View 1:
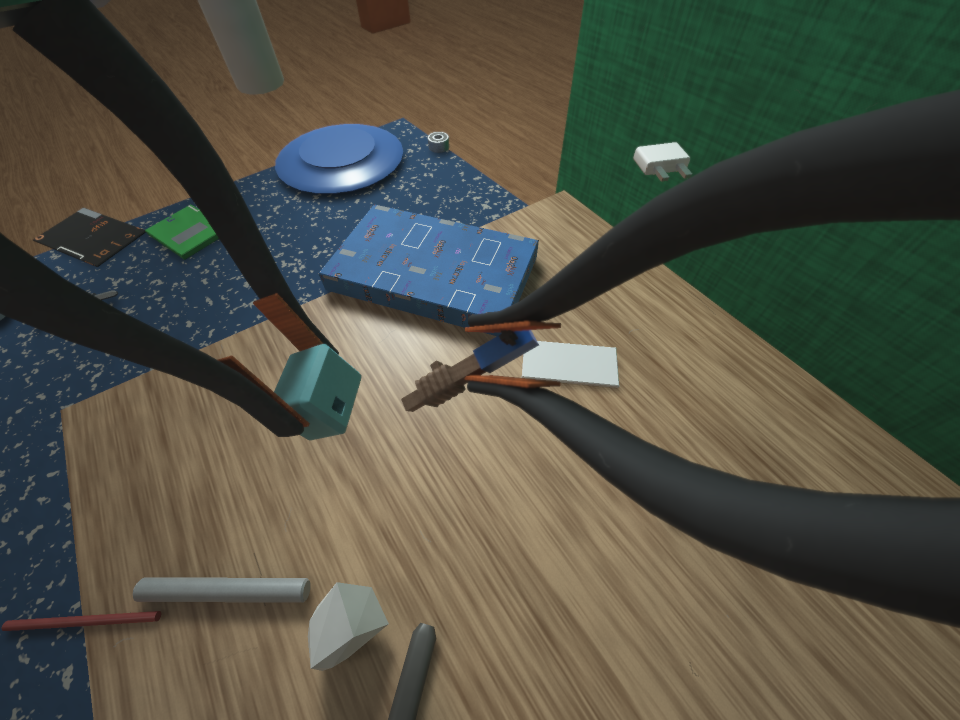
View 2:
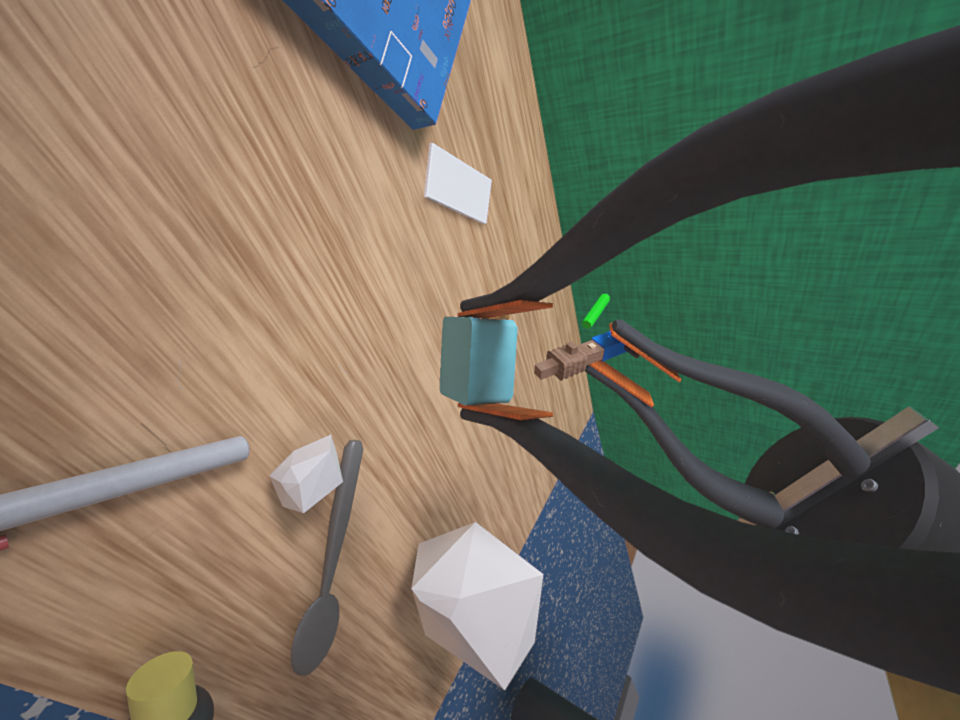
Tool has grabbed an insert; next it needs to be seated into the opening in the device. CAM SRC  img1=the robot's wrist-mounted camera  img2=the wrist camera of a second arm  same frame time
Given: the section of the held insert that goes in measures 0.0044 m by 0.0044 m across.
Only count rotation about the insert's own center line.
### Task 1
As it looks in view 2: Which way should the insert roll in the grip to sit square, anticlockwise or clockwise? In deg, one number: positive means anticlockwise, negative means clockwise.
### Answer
-13

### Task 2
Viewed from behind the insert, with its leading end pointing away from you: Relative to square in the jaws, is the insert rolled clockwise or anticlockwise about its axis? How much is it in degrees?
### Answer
13° clockwise
